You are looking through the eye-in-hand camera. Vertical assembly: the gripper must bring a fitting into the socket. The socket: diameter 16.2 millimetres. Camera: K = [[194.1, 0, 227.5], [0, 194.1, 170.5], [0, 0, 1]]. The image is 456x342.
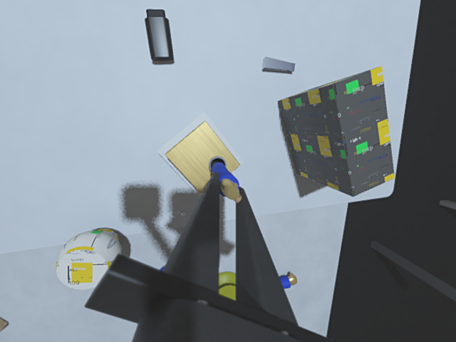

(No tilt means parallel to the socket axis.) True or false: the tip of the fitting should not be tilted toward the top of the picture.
True

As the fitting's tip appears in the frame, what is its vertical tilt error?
Tip tilted up

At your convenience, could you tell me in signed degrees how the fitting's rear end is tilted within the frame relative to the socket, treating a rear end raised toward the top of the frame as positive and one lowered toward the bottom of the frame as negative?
-3°
